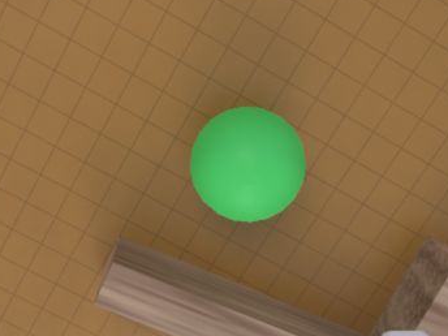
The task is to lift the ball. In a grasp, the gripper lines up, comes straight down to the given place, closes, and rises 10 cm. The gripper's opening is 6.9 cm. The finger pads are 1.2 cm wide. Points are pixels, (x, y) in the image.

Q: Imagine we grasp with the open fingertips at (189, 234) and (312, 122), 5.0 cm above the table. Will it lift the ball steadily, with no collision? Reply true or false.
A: false
